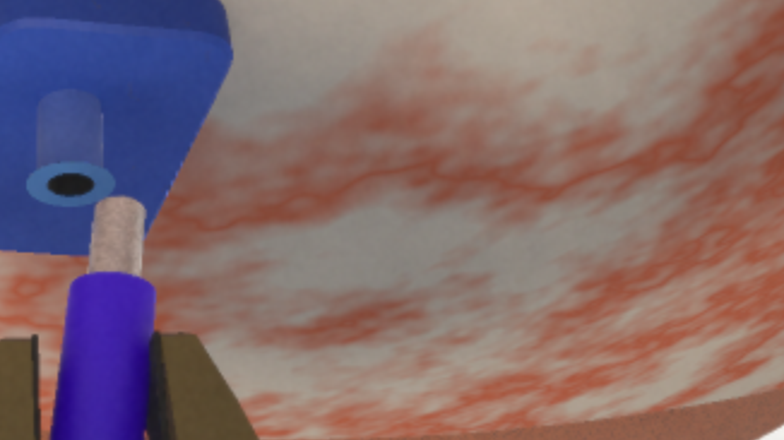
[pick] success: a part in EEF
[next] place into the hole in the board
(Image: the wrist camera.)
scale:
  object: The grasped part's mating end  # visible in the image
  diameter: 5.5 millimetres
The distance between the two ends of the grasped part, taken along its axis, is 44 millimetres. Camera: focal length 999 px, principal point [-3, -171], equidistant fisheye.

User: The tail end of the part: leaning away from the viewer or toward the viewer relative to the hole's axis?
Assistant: toward

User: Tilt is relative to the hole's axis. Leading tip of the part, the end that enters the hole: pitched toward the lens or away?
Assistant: Away

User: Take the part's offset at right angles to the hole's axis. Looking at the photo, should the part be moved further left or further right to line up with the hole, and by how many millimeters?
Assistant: Further left, 6 mm

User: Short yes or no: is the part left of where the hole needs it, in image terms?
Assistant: No

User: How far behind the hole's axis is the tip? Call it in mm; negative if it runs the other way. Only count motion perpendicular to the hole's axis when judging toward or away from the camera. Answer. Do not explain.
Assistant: -13

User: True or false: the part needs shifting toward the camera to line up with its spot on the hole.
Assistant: False

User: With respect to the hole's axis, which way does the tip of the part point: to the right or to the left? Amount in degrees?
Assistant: 6° right
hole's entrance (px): [70, 184]
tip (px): [120, 204]
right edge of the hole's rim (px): [94, 183]
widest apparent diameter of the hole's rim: 48 px
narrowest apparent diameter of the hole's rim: 24 px
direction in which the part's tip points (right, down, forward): [0.15, -0.58, 0.80]
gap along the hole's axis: 11 mm
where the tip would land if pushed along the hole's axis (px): [116, 125]
